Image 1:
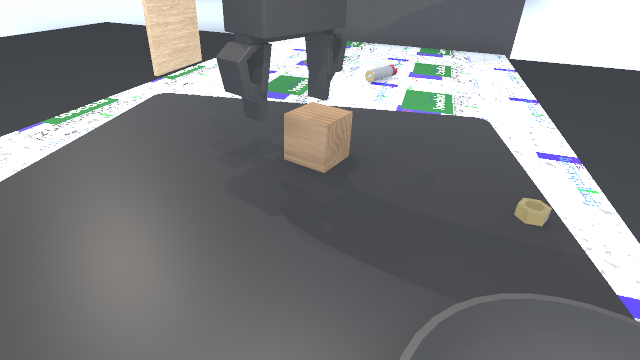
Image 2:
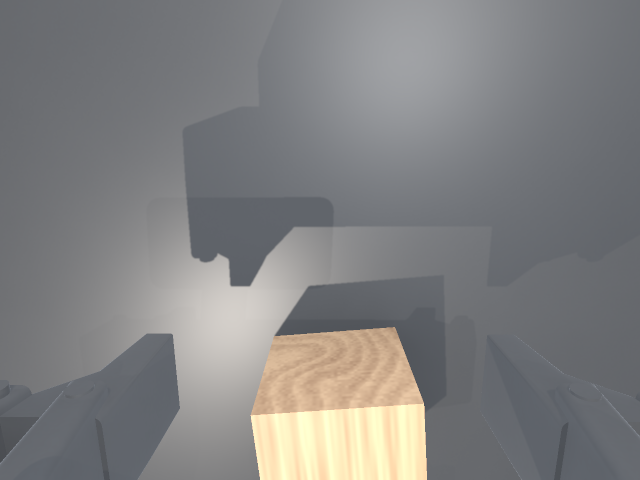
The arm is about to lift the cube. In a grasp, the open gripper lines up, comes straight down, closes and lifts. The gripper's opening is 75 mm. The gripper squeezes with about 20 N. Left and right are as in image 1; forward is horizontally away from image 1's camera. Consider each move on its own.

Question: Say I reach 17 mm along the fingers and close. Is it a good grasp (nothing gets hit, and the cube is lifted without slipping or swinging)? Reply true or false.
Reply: false

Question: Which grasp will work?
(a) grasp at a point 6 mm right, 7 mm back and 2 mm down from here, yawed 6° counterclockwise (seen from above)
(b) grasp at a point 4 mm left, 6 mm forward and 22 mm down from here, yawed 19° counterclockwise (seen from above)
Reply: (a)

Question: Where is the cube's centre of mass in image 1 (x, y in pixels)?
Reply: (318, 135)
